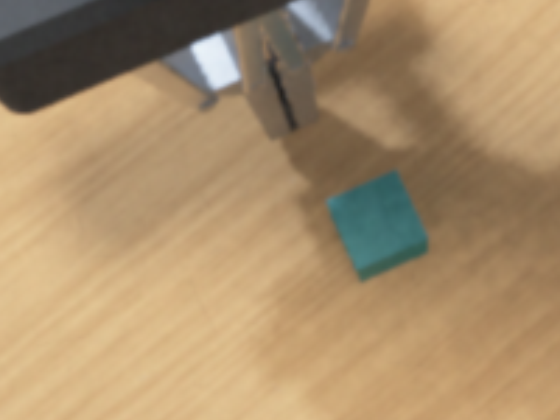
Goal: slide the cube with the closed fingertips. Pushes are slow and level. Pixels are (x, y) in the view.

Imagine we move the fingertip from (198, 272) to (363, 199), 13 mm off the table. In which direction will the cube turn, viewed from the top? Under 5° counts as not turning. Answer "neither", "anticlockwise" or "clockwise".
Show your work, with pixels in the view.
In the view, it goes mostly right.
The center of mass is at (378, 227).
The push's line passes above the center of mass.
Pushing right, above the center of mass, turns it clockwise.
Answer: clockwise
